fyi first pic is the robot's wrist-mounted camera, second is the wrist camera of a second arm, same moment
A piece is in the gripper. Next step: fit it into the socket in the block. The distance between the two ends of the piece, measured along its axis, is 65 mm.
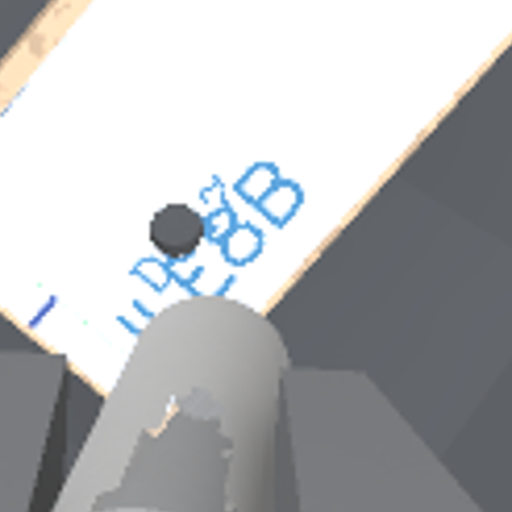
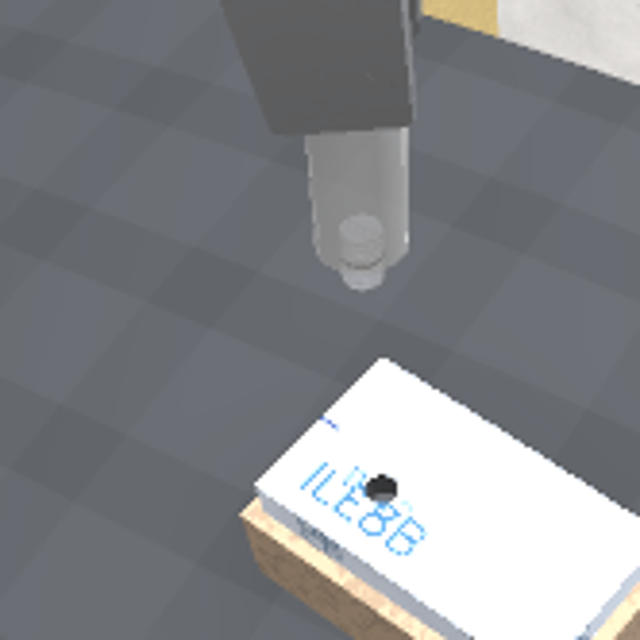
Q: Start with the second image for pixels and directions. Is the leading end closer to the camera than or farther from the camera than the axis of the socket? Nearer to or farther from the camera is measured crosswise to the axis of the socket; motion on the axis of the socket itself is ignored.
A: Closer
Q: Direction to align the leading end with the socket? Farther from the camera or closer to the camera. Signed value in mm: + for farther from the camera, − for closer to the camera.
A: 1.8
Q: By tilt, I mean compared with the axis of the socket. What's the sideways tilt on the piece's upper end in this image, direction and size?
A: Right, 4°
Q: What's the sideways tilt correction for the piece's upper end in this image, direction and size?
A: Left, 4°
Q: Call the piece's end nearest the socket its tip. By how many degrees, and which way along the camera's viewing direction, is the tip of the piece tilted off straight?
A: 6° toward the camera
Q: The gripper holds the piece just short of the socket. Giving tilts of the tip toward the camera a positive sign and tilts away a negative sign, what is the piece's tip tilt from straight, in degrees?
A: +6°
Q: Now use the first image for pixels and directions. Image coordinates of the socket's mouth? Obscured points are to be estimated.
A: (176, 230)
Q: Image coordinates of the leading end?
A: (213, 356)
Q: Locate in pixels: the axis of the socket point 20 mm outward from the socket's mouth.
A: (181, 269)
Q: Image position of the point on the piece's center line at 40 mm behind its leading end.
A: (174, 491)
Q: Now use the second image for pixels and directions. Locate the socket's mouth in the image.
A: (382, 489)
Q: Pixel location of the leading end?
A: (363, 276)
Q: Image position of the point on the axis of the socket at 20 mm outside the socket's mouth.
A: (372, 429)
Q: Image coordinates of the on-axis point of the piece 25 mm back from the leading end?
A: (356, 143)
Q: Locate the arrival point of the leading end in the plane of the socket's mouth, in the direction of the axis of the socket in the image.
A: (394, 495)
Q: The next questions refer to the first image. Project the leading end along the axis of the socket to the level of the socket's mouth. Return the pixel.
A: (190, 211)
